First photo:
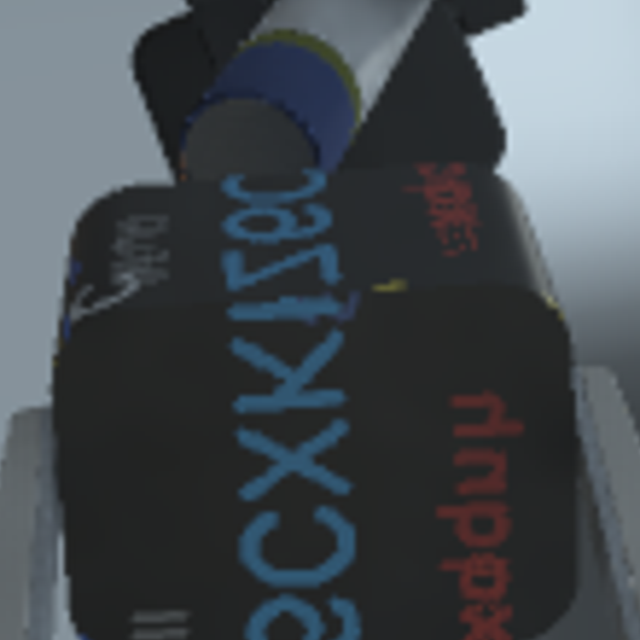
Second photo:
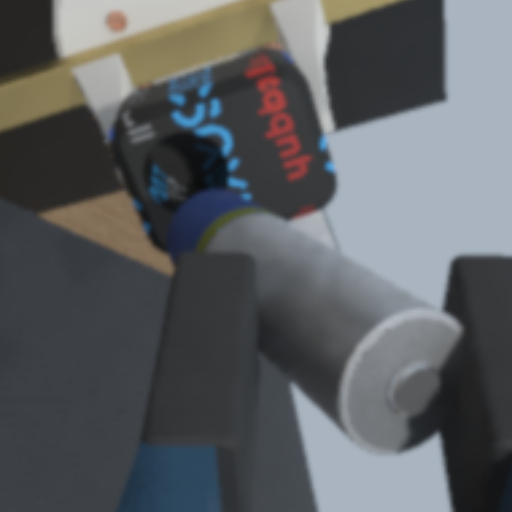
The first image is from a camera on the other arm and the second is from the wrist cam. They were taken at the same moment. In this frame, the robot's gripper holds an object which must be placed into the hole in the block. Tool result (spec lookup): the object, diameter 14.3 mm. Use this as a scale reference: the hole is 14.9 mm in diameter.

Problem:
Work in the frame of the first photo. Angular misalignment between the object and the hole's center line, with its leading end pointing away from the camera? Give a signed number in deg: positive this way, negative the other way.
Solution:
3
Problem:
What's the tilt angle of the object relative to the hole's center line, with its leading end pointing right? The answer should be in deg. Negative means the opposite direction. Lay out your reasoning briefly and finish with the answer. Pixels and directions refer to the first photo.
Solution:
Leading end at x=249, y=162
30 mm back along its center line: x=334, y=34
If it were straight, that would be at x=242, y=43
The difference has a component of 91.3 px right
At about 9.21 px/mm, that's 91.3 / 9.21 = 9.9 mm
Its tail end leans asin(9.9 / 30) = 19° that way, so its leading end points left
So: -19
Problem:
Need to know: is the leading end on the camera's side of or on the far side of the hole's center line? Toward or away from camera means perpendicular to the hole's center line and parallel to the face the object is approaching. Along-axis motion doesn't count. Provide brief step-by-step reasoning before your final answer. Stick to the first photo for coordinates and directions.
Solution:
Leading end at x=249, y=162, hole at x=218, y=343
Gap along the axis ≈ 27.0 mm
Pushed straight in, it lands at x=256, y=309
Its miss has a component of 32.4 px towards the camera
Scale that way ≈ 11.56 px/mm
Offset = 32.4 / 11.56 = 2.8 mm
So: Camera's side
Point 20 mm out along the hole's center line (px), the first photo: x=216, y=227
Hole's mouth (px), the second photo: x=186, y=173
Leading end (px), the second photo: x=214, y=237
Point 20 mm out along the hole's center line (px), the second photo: x=186, y=212
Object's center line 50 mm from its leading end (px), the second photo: x=410, y=385
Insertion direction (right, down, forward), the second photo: [-0.14, -0.39, 0.91]
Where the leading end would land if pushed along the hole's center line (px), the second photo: x=210, y=182
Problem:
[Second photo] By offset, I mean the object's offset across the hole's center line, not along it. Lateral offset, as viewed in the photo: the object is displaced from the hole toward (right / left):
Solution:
Right
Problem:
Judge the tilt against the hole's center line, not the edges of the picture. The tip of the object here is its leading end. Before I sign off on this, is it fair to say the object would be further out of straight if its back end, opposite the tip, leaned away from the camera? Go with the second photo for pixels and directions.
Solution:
No
